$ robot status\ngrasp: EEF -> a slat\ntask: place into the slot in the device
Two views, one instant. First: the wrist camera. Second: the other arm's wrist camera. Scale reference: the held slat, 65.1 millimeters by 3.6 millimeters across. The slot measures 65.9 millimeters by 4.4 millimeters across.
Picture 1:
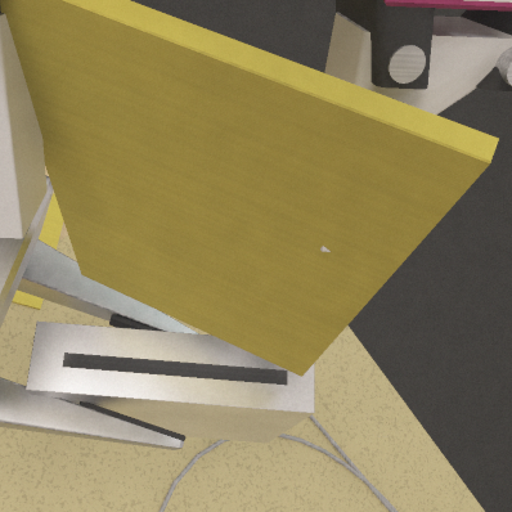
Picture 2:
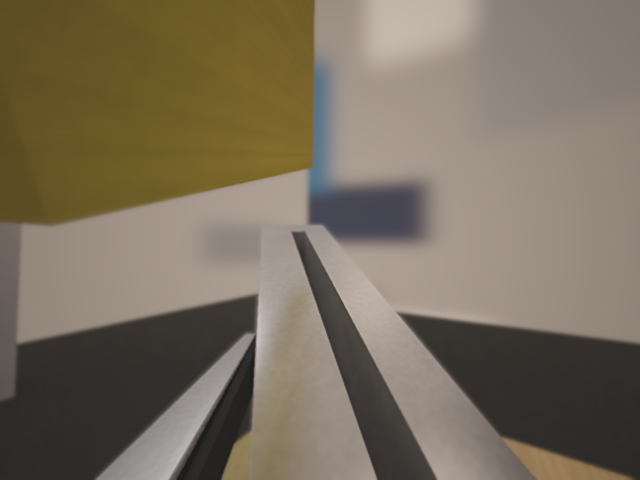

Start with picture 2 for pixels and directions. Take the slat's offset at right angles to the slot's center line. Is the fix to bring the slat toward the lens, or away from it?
Toward the lens, 2.1 mm.
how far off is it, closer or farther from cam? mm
farther, 2.1 mm
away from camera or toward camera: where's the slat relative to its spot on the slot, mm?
away from camera, 2.1 mm
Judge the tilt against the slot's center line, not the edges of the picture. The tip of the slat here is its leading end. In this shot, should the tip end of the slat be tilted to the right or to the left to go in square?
It should be tilted to the left.
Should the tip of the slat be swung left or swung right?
It should be swung left.
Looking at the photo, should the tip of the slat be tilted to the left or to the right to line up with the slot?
To the left.
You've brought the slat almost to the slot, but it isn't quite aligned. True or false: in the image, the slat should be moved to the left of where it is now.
False
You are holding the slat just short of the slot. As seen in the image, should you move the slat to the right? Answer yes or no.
Yes
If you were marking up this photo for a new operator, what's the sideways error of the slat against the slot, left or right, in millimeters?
Left, 9.9 mm
